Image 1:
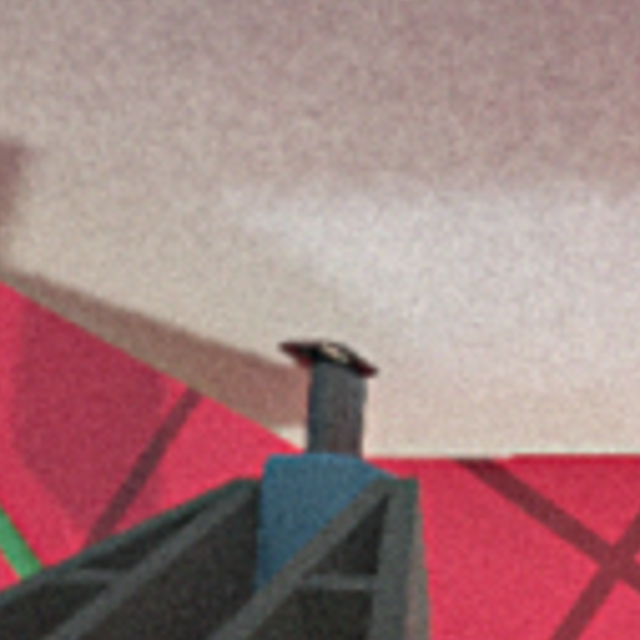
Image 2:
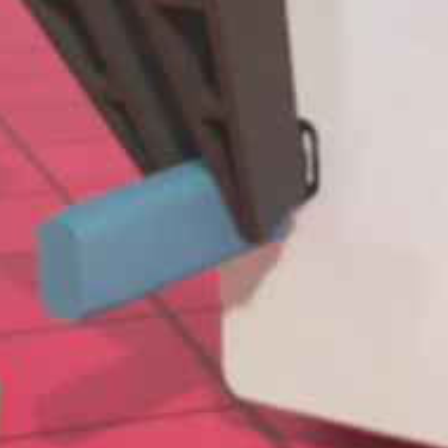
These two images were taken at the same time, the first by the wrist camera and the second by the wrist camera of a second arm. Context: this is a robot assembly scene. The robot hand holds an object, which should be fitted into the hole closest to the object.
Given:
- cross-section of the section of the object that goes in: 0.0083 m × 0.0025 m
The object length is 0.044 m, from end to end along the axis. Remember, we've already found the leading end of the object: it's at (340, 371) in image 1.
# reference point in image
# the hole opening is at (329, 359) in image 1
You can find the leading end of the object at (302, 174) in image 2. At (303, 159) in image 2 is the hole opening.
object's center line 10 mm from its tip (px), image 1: (330, 505)
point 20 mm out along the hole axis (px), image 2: (203, 190)
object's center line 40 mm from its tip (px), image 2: (84, 260)
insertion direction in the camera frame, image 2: [0.59, -0.14, 0.80]
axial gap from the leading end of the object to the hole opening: 0.4 mm
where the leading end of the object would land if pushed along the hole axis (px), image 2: (304, 174)
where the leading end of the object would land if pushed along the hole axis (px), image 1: (340, 366)
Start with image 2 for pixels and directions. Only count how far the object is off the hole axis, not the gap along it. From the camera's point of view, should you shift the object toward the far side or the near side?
The near side
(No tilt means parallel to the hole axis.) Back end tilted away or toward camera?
away
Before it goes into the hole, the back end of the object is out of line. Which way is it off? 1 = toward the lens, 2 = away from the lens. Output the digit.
2
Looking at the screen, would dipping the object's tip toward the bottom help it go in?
Yes
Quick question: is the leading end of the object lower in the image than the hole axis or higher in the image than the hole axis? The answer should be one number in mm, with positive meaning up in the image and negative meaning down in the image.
-1.9
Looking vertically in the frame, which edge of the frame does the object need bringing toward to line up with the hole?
The top edge
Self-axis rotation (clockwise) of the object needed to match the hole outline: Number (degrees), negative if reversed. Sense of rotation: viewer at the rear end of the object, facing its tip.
-2.4
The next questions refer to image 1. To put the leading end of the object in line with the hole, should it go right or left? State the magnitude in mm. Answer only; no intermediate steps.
left, 0.8 mm
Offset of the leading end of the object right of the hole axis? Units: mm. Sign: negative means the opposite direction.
+0.8
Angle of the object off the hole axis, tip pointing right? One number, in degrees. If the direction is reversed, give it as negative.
+0.2
